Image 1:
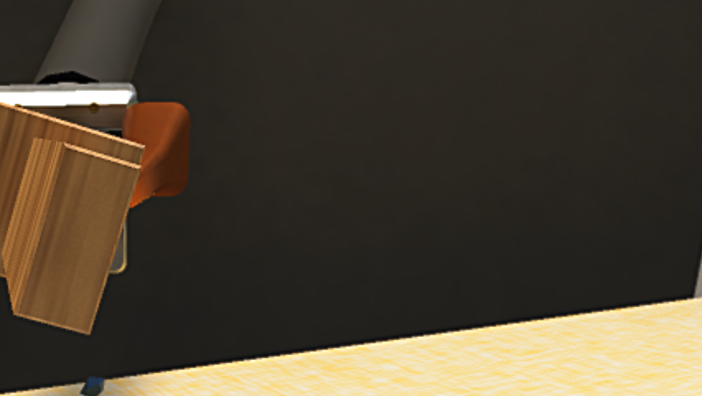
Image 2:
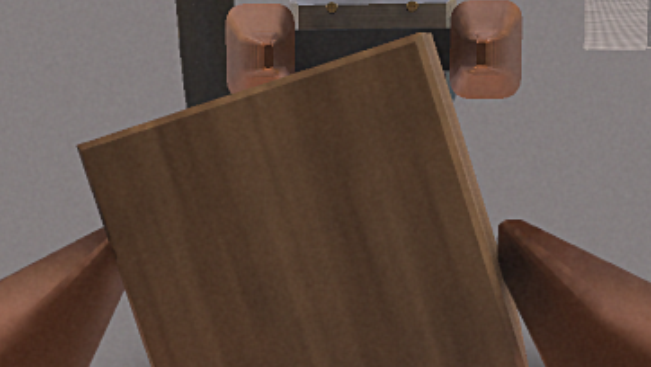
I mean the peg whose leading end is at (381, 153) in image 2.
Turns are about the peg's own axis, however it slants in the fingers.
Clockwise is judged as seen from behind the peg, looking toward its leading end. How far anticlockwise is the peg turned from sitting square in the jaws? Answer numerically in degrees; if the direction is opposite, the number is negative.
17.3
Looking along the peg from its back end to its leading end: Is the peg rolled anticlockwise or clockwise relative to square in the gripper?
Anticlockwise
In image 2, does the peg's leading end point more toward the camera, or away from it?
Away
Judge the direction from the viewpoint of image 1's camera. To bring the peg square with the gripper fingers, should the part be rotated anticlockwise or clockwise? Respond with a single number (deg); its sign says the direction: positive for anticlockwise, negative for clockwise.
17.3
